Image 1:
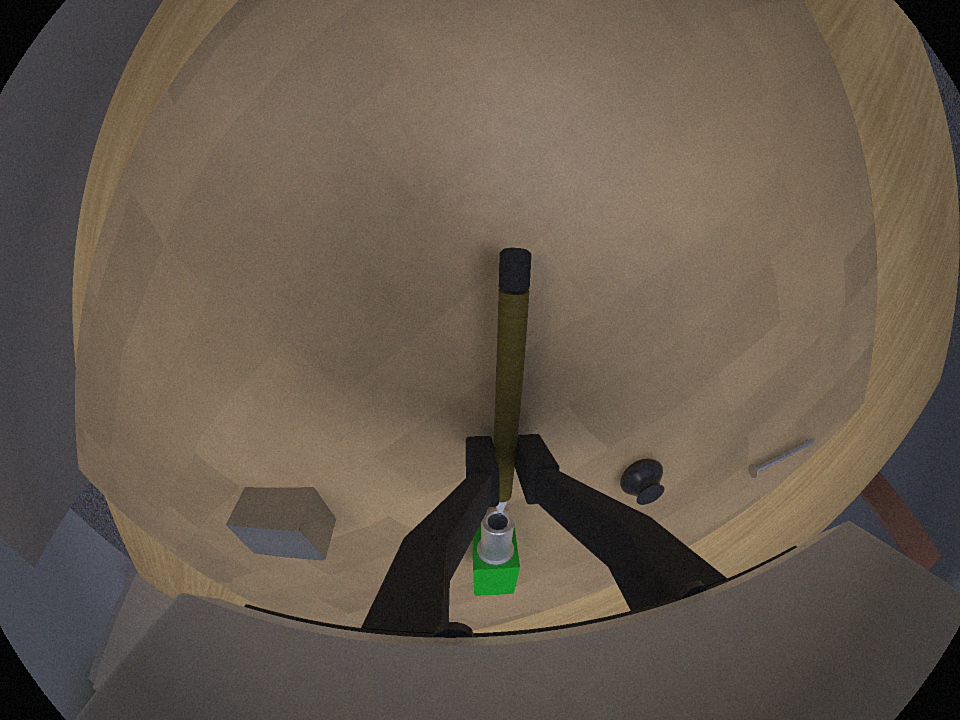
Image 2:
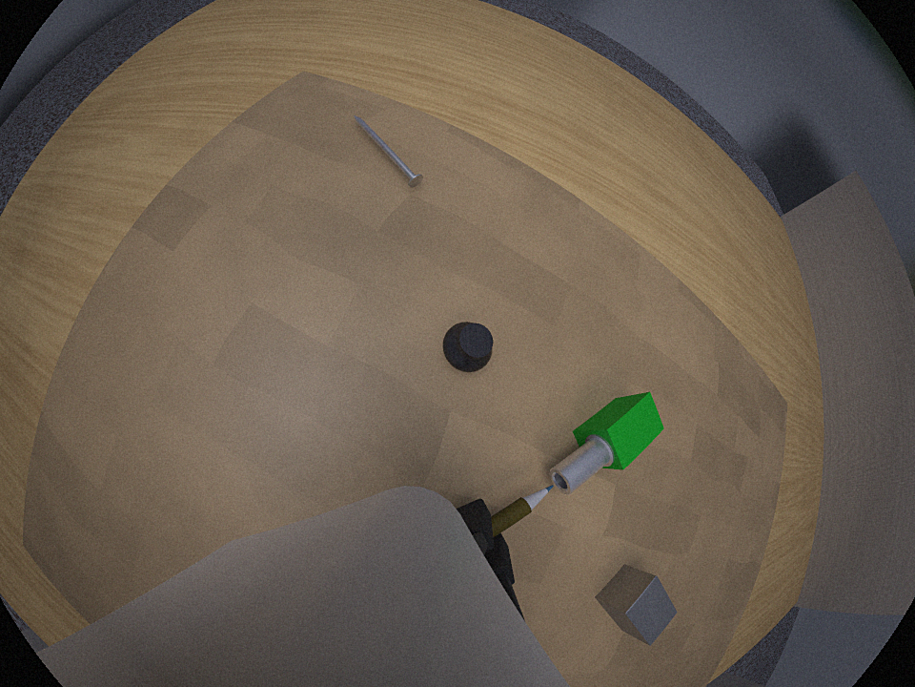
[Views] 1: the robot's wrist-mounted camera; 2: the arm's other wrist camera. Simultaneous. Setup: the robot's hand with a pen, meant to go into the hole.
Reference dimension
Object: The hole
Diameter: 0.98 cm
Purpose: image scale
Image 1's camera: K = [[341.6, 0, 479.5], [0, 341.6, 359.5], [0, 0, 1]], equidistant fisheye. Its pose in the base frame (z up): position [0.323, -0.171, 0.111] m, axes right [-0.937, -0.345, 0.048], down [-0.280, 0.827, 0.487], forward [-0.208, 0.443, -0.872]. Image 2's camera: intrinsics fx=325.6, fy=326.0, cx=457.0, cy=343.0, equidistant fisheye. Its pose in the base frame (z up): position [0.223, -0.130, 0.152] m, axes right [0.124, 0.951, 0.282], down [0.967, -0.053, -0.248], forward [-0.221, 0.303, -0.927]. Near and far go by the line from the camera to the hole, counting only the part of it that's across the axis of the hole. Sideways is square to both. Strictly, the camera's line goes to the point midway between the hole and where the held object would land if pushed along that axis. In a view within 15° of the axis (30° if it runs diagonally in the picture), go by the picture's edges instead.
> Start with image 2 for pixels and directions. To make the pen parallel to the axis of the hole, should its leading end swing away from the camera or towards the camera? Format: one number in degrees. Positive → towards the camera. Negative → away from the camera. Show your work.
Leading end at [552, 485]
30 mm back along its center line: [502, 520]
If it were straight, that would be at [502, 520]
The difference has a component of 0.0 px towards the camera
At about 0.49 px/mm, that's 0.0 / 0.49 = 0.0 mm
Its tail end leans asin(0.0 / 30) = 0° that way
Answer: 0
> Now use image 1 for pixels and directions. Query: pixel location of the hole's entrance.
[497, 520]
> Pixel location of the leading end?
[499, 515]
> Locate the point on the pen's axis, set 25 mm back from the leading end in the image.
[502, 482]
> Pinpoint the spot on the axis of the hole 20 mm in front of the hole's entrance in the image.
[499, 495]
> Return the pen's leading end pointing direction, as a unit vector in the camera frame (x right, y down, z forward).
[-0.01, 0.87, 0.49]
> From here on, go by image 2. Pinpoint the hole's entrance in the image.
[559, 482]
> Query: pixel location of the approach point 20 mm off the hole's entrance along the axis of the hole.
[527, 505]
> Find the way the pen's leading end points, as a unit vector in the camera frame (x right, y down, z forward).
[0.85, -0.38, 0.36]
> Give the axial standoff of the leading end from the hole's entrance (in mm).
4.1
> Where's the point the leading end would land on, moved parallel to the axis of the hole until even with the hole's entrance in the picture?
[559, 480]
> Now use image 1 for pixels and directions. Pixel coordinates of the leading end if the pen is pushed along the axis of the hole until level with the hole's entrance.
[499, 520]
